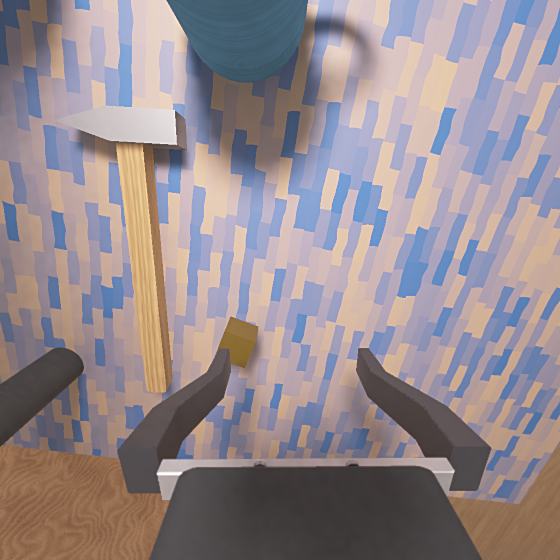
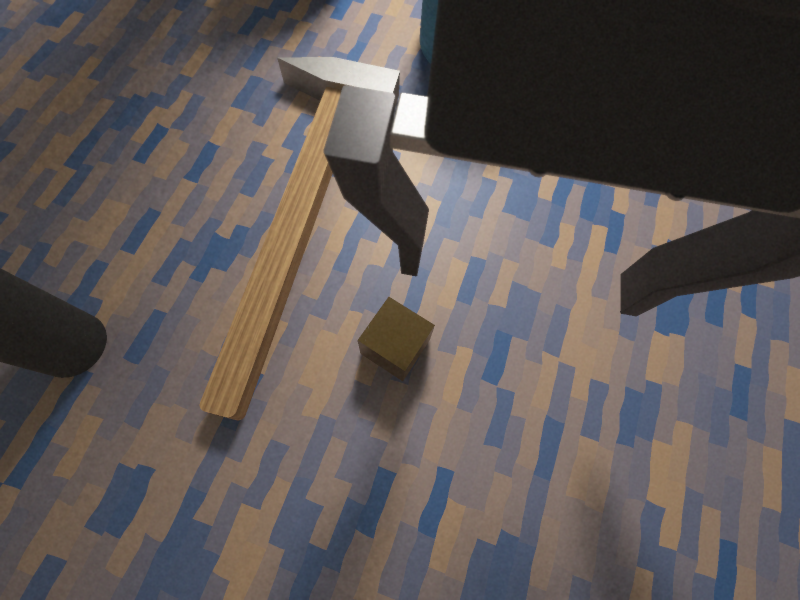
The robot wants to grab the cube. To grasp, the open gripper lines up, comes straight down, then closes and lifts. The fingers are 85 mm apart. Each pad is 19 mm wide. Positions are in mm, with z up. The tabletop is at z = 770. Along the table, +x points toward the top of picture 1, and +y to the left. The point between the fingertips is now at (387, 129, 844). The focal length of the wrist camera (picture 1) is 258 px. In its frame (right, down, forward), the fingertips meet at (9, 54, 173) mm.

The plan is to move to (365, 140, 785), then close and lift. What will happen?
A finger hits the cube on the way in.

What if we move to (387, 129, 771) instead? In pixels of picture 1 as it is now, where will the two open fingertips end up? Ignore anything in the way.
(244, 313) and (334, 313)

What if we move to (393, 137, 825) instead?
(224, 338) and (340, 337)

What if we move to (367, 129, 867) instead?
(225, 412) and (365, 411)

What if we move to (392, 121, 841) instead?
(243, 350) and (368, 350)
